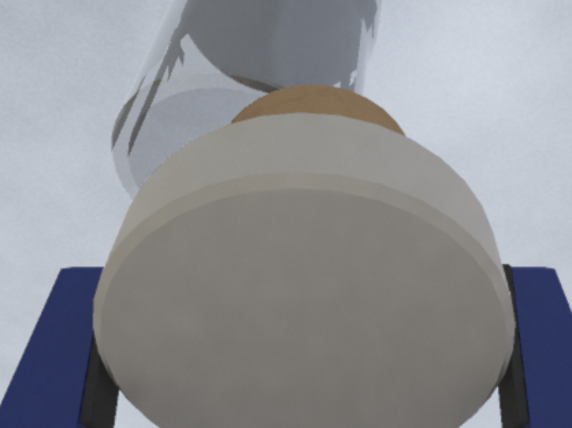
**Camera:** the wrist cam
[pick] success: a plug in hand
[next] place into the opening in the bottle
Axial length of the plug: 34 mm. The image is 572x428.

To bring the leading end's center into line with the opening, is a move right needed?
no
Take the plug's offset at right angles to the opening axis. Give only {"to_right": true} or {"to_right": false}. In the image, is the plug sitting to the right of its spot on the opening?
{"to_right": true}
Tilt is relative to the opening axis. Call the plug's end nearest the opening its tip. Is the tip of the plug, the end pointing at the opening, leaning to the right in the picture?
No
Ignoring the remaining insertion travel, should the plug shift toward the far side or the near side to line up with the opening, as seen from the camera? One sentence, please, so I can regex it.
It should shift toward the far side.
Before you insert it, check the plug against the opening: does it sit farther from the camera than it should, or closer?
Closer
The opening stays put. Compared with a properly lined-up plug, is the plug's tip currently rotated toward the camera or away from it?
The tip is rotated 11° away from the camera.
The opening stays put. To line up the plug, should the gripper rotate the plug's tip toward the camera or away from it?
Rotate the tip 11° toward the camera.
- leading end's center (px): (315, 179)
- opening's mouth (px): (233, 177)
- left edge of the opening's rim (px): (128, 152)
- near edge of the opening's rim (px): (246, 92)
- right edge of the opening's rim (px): (334, 200)
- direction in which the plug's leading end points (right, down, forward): [0.00, -0.65, 0.76]
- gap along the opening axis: 4 mm
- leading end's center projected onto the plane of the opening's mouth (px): (318, 160)
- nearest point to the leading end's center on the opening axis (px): (228, 195)
